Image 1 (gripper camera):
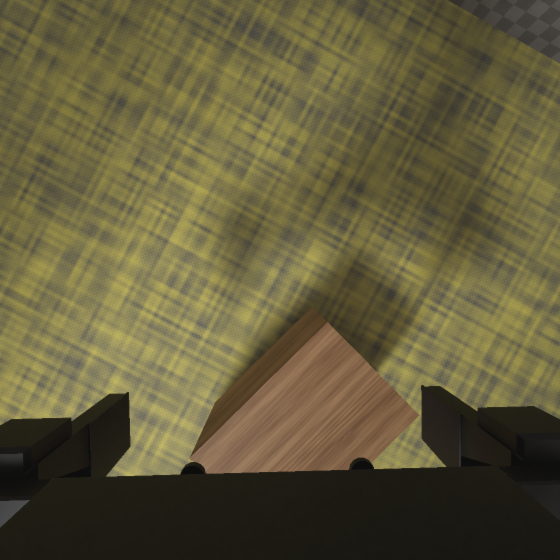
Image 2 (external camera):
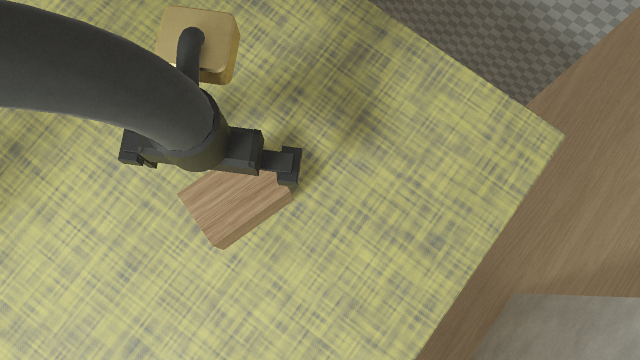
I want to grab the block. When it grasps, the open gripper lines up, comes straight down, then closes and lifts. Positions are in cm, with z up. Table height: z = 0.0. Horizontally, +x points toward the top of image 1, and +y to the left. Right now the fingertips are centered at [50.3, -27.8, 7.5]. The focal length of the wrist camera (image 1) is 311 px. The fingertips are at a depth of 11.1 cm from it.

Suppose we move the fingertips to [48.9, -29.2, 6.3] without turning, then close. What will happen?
The fingers miss it, and close on air.

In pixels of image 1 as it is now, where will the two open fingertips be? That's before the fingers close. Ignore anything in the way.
[179, 437] and [439, 431]
